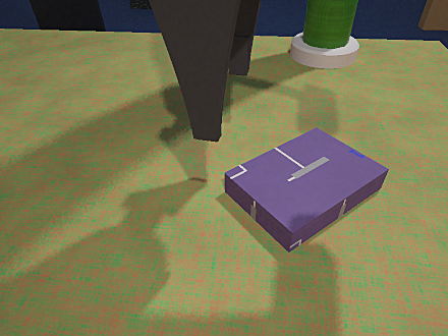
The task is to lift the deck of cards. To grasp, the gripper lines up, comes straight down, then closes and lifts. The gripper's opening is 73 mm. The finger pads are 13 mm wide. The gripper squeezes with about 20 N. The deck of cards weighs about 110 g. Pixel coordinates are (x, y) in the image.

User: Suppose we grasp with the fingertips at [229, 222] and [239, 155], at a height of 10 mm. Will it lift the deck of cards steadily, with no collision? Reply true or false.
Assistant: false
